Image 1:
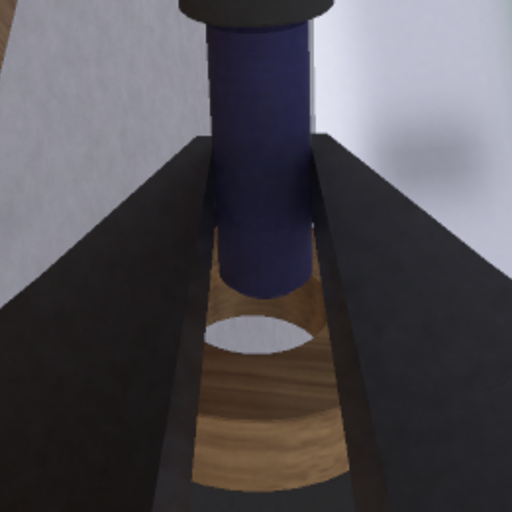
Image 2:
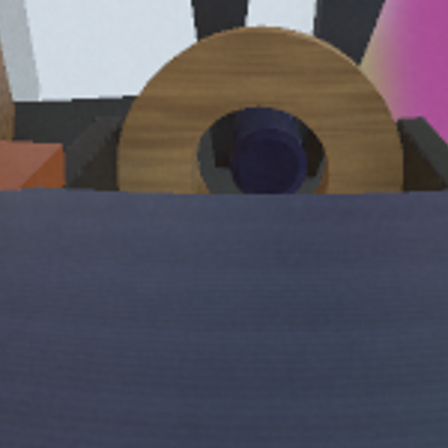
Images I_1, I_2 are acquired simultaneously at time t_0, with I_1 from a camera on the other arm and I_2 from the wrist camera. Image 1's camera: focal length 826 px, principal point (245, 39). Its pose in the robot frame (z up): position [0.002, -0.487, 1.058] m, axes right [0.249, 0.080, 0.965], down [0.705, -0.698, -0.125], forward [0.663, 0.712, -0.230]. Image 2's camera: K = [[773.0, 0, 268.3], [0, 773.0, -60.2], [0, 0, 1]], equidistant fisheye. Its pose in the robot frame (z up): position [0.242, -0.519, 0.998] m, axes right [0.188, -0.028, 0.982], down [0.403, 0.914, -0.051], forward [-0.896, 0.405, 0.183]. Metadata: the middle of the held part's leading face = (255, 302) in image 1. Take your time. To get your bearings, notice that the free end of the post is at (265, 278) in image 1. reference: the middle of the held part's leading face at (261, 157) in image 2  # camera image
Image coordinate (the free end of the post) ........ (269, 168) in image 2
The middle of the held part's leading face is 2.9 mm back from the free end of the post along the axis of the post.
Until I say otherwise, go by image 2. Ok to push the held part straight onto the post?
No. Tilt the held part's rear end 3° to the right, pivoting on its leading end. Then push it straight on.
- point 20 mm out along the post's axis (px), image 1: (269, 377)
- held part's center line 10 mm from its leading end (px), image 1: (254, 351)
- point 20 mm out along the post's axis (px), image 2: (272, 194)
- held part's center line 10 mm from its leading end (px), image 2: (259, 171)
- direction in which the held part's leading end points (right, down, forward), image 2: [0.02, 0.03, 1.00]
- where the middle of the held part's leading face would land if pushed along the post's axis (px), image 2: (261, 154)
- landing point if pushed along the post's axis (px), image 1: (254, 287)
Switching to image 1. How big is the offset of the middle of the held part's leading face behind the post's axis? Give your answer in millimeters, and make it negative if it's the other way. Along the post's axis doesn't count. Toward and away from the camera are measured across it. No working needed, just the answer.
-3
